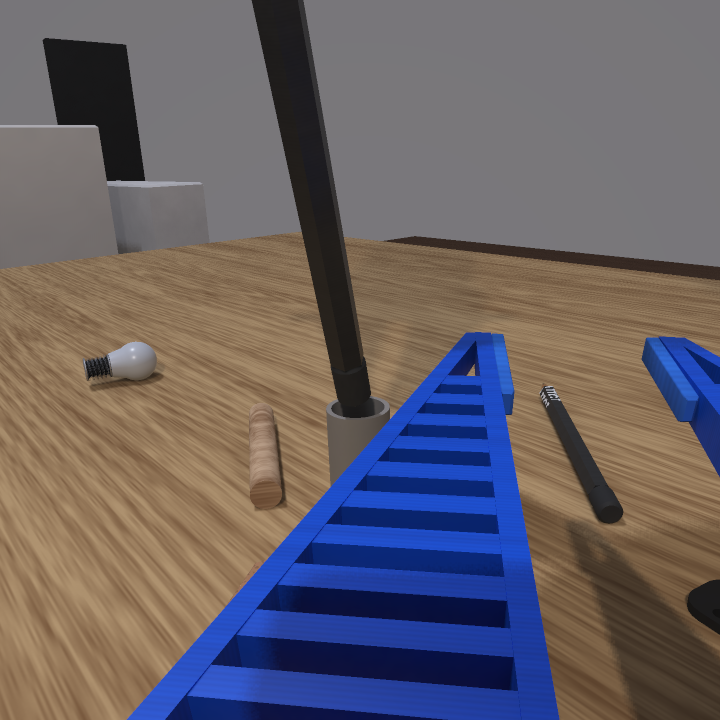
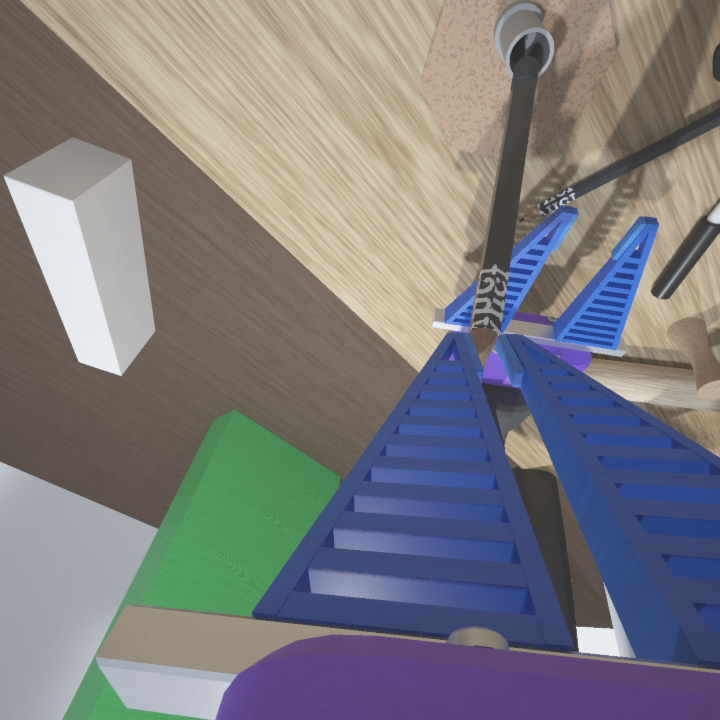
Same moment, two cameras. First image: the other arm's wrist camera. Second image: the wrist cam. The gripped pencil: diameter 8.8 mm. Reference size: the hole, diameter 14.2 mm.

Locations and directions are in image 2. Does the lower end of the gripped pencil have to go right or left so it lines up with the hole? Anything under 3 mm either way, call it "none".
none
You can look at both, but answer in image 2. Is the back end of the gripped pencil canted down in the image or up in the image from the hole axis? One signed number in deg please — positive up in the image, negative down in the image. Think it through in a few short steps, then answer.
Leading end at (526, 66)
50 mm back along its center line: (510, 165)
If it were straight, that would be at (544, 108)
The difference has a component of 64.5 px down in the image
At about 3.58 px/mm, that's 64.5 / 3.58 = 18.0 mm
Its back end leans asin(18.0 / 50) = 21° that way, so its leading end points up in the image
Final answer: -21
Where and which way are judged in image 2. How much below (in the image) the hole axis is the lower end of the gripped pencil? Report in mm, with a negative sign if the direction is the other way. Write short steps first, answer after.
Leading end at (526, 66), hole at (529, 55)
Gap along the axis ≈ 3.9 mm
Pushed straight in, it lands at (525, 64)
Its miss has a component of 8.7 px down in the image
Scale that way ≈ 3.32 px/mm
Offset = 8.7 / 3.32 = 2.6 mm
Final answer: +2.6
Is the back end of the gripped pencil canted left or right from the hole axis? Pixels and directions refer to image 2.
left
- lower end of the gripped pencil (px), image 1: (354, 397)
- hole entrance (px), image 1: (357, 407)
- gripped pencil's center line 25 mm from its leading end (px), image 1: (339, 319)
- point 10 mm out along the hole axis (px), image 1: (356, 371)
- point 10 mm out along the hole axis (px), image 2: (532, 62)
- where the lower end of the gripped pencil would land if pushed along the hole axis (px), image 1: (355, 411)
